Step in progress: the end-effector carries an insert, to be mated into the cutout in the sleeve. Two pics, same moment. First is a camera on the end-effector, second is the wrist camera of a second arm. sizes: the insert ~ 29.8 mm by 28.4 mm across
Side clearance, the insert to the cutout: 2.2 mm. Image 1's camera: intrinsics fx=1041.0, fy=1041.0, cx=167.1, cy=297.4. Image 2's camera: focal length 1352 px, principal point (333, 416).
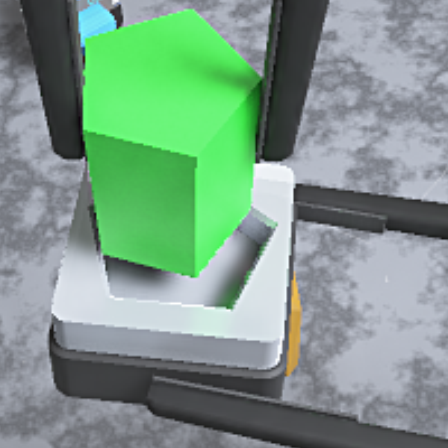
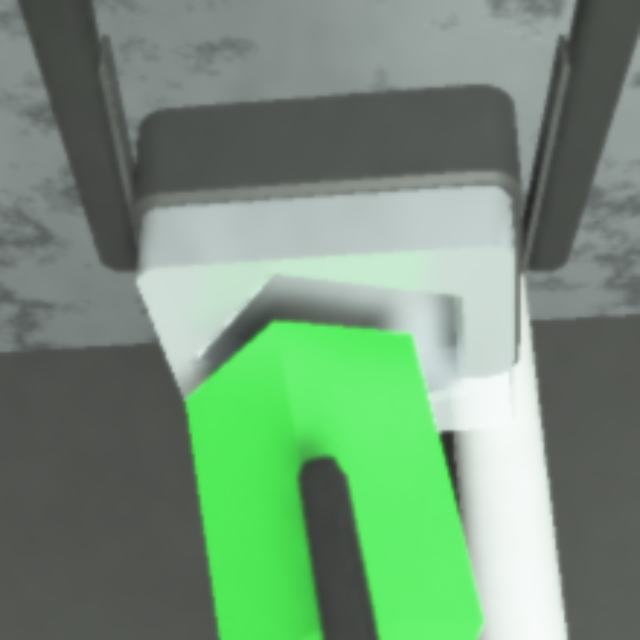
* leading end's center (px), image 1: (169, 210)
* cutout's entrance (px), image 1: (179, 238)
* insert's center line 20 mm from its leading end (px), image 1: (166, 149)
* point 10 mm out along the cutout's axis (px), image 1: (179, 202)
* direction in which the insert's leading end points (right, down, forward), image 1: [0.02, 0.46, 0.89]
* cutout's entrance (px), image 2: (340, 355)
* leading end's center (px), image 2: (307, 385)
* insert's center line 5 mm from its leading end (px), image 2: (314, 418)
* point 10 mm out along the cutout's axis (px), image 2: (340, 423)
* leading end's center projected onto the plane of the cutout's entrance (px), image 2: (308, 368)
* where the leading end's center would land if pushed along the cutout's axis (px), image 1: (169, 219)
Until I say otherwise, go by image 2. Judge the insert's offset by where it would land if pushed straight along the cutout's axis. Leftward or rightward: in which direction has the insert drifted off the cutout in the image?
Leftward
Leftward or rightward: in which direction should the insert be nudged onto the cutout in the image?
Rightward
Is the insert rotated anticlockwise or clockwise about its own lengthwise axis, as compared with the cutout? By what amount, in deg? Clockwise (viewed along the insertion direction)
clockwise, 10°
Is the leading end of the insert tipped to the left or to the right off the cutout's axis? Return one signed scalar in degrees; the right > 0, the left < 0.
-10
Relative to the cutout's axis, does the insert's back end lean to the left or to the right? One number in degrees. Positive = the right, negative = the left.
+10
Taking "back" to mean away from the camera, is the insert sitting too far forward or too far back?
too far back
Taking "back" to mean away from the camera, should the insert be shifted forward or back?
forward
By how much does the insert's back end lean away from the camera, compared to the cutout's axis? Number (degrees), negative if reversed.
-1
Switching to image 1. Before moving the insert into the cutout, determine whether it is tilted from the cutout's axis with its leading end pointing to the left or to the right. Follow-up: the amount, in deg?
right, 1°
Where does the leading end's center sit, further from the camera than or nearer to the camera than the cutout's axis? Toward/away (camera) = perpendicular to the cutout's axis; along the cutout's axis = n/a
further
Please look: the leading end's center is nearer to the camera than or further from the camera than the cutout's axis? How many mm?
further, 4.7 mm
